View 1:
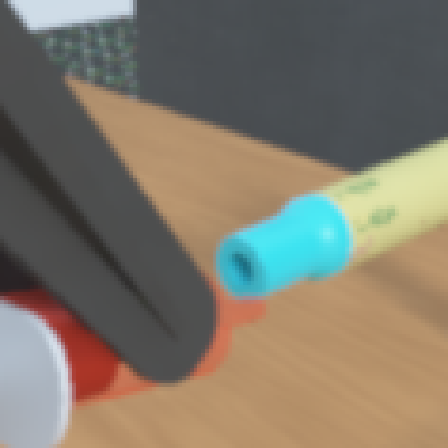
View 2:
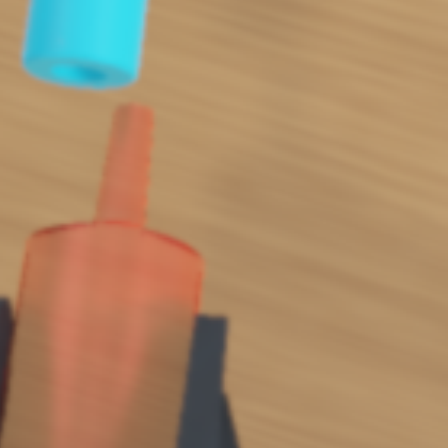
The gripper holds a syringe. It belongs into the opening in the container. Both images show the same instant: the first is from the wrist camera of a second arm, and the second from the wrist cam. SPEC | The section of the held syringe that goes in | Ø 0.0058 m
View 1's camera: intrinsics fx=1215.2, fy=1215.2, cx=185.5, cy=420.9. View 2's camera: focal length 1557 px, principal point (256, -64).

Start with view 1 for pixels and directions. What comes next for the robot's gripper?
Swing the syringe's rear end 9 deg toward the bottom of the picture and 5 deg to the far side, pivoting on its tip. Shift the syringe 8 mm toward the top of the picture and 3 mm to the far side. Then slide it straight in.
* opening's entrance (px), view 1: (240, 269)
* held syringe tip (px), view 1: (256, 307)
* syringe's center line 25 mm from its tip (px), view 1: (162, 327)
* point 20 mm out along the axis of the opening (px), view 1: (166, 301)
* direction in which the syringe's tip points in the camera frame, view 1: [0.70, -0.20, 0.68]
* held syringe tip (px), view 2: (134, 111)
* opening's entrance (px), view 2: (79, 73)
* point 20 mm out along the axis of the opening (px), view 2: (56, 247)
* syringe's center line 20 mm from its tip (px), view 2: (112, 275)
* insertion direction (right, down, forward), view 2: [0.08, -0.93, 0.36]
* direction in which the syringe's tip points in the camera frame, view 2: [0.08, -0.85, 0.52]
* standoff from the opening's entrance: 3 mm
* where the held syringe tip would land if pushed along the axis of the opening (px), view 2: (136, 90)
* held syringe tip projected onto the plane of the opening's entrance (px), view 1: (265, 303)
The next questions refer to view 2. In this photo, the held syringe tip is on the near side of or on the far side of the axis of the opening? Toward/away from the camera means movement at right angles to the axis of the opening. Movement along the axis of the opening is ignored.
far side
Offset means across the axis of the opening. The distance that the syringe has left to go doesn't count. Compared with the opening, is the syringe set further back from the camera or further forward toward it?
Further back
